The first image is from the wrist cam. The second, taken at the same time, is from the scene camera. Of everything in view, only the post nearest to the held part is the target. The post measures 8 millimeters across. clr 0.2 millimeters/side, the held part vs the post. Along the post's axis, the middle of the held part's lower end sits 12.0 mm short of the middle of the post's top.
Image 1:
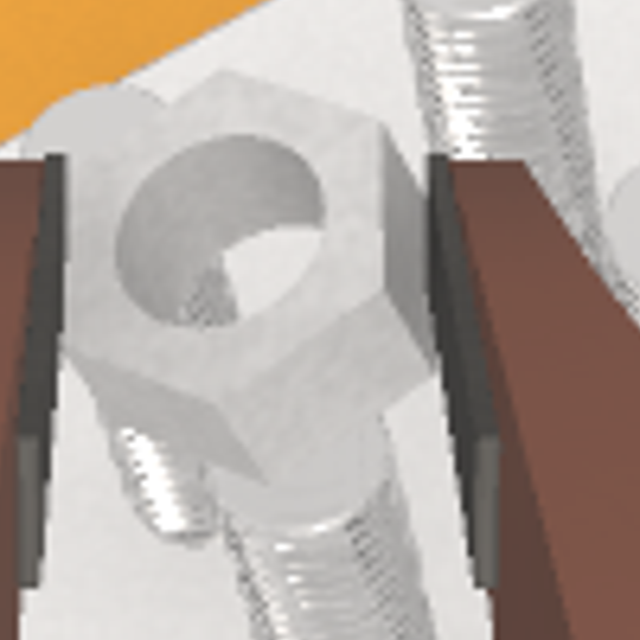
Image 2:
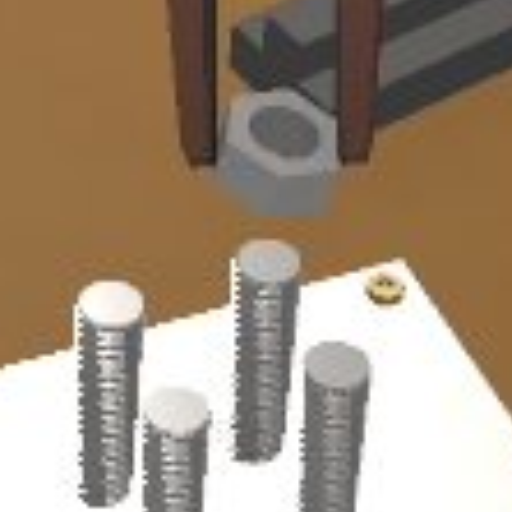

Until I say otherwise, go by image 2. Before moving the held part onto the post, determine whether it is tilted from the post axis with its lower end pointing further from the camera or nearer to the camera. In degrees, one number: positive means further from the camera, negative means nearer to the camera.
0
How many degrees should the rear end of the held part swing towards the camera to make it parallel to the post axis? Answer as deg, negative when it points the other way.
0
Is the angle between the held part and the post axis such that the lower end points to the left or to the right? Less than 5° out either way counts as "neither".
Left
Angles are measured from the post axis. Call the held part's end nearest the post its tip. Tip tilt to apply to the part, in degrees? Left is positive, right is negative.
-11°
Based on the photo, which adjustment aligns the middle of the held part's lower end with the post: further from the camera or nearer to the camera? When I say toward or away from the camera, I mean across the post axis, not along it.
Nearer
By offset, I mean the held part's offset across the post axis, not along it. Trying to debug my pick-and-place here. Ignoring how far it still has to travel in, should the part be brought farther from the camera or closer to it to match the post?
Closer
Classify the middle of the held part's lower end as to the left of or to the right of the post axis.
Left
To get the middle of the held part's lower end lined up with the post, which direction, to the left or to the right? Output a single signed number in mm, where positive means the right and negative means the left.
0.9
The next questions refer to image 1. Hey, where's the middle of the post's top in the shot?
(296,449)
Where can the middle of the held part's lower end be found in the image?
(277,320)
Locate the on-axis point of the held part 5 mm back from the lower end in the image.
(234,254)
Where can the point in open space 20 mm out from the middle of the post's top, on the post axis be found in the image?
(224,185)
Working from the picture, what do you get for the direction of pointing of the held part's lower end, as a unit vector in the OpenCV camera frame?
[0.34, 0.62, 0.71]
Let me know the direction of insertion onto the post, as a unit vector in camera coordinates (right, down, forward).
[0.15, 0.65, 0.75]
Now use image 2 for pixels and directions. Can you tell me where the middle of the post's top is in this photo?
(268,260)
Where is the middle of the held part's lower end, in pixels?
(269,175)
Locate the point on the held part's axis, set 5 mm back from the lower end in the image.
(280,143)
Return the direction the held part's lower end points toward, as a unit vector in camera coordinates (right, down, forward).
[-0.21, 0.75, 0.63]
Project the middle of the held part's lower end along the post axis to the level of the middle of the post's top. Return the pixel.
(261,253)
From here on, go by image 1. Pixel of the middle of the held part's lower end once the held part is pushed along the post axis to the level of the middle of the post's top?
(317,472)
